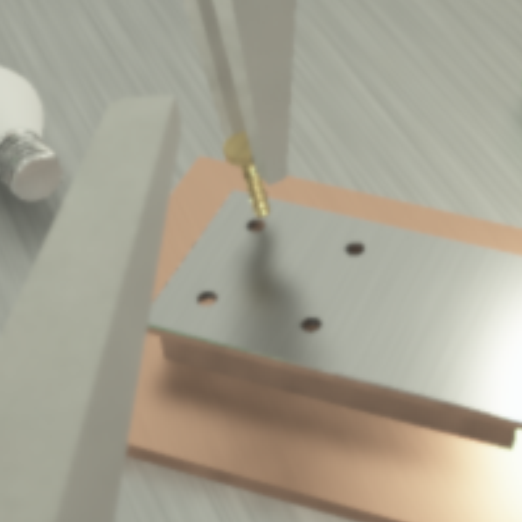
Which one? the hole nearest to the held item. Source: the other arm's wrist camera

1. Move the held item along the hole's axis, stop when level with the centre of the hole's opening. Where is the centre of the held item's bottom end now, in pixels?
(263, 221)
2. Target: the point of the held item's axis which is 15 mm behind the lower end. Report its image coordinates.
(248, 163)
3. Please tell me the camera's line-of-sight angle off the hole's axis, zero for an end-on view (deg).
48
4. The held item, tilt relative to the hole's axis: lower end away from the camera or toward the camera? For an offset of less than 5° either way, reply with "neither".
neither
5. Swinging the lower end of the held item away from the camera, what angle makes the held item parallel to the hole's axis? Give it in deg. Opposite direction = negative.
2
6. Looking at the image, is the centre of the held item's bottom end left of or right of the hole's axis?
right
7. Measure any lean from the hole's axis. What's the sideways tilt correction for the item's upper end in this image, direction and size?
Right, 6°
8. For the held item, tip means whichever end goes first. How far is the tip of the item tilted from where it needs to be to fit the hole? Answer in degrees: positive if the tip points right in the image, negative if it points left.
+6°
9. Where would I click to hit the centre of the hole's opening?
(255, 225)
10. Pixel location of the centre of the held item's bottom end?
(262, 212)
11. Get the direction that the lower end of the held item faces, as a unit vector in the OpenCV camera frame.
[0.11, 0.77, 0.63]
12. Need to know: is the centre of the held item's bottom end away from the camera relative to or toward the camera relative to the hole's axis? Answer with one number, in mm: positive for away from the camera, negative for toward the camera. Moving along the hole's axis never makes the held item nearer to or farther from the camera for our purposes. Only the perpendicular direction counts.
1.0
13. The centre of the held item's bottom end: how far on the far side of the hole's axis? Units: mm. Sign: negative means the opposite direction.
1.0
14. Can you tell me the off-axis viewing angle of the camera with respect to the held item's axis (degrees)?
51
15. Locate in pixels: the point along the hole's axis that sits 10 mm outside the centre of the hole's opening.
(251, 193)
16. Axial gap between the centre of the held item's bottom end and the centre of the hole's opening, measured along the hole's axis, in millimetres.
3.0 mm
